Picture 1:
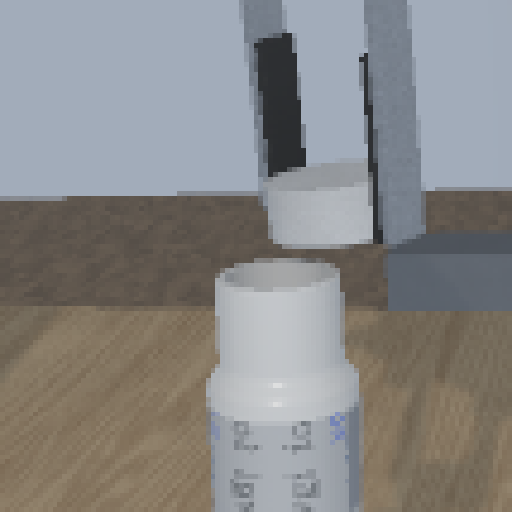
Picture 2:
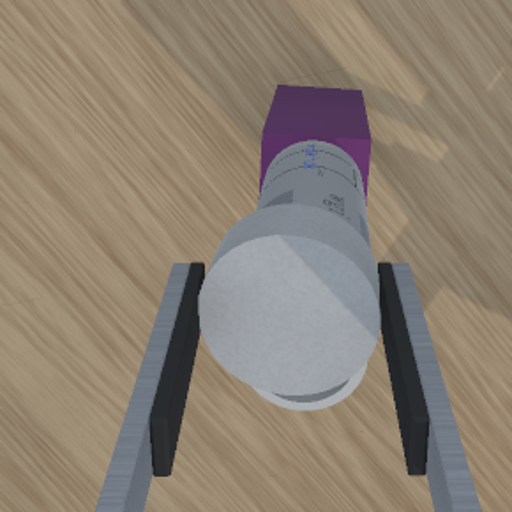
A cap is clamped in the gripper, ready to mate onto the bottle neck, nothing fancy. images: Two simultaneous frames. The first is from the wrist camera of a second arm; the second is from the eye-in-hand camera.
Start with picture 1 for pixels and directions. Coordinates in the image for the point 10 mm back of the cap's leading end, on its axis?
[336, 181]

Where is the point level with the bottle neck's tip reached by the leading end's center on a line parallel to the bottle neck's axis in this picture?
[344, 254]

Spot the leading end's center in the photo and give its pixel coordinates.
[343, 229]

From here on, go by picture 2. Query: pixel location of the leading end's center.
[295, 279]

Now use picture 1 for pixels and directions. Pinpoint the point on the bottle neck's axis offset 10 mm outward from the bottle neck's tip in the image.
[273, 224]

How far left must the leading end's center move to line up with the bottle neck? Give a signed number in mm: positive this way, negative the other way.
+13.9

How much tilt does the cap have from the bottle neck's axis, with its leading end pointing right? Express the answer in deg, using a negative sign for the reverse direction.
+4

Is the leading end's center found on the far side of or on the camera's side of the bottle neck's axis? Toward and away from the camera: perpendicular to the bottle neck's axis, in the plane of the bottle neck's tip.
Far side

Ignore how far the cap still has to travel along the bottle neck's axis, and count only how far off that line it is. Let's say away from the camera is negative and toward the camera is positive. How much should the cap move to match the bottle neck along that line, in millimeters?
+12.8 mm

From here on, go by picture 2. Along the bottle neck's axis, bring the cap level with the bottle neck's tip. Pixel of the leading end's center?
[296, 265]

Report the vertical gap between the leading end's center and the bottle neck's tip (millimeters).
5.1 mm

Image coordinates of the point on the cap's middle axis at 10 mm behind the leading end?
[288, 312]

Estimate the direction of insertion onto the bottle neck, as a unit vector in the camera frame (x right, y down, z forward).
[0.04, -0.23, 0.97]

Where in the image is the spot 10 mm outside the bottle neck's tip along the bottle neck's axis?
[300, 390]

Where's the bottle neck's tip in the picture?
[302, 356]

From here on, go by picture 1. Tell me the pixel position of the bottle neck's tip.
[276, 274]

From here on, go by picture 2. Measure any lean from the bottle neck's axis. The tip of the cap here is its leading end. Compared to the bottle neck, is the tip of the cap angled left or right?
Right.

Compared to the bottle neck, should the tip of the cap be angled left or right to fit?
Left.
